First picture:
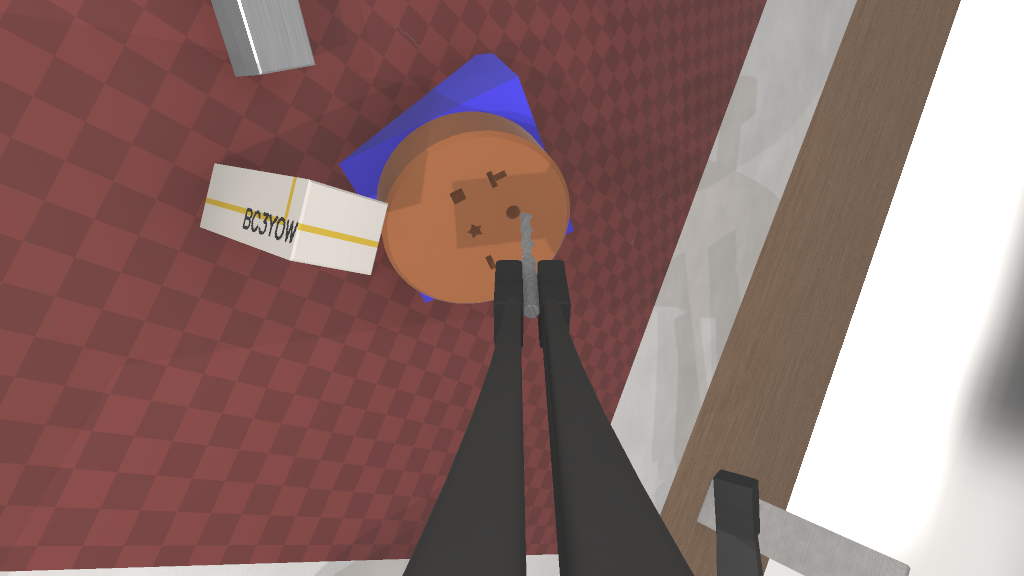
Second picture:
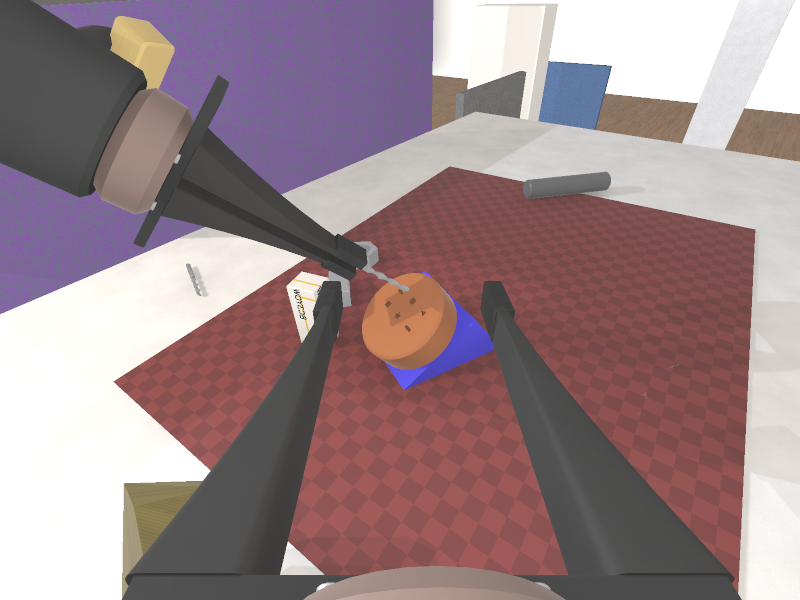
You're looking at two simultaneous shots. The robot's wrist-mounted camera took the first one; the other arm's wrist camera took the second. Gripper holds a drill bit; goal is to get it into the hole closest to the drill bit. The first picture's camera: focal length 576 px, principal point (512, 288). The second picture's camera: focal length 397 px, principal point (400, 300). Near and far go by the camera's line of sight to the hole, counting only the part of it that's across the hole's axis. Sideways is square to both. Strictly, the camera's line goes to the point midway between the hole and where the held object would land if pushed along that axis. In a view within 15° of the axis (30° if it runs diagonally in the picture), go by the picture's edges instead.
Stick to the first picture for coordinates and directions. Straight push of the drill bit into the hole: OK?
Not yet. Tilt the drill bit's tail end 12 degrees to the right and 11 degrees away from the viewer, pivoting on its leading end. Move the drill bit 4 mm to the left and 2 mm away from the viewer. Then slide it straight in.

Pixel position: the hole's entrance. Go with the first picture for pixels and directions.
(513, 212)

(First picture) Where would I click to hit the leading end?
(526, 215)

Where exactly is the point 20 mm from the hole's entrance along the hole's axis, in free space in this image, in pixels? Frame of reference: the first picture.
(527, 235)

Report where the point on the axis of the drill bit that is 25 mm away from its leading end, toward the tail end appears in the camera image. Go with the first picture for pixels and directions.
(527, 244)

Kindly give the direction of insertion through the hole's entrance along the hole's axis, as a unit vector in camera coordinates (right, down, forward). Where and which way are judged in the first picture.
[-0.27, -0.55, 0.79]

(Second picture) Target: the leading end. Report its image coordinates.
(407, 290)

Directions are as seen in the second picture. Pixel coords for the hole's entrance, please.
(412, 301)

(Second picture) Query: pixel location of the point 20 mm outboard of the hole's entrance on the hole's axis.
(399, 288)

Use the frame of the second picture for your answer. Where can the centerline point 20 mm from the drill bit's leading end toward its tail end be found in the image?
(388, 280)

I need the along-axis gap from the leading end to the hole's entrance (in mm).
10

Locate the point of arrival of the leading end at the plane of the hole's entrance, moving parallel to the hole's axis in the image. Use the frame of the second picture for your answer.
(414, 296)

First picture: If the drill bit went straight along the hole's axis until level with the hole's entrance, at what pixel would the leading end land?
(518, 203)
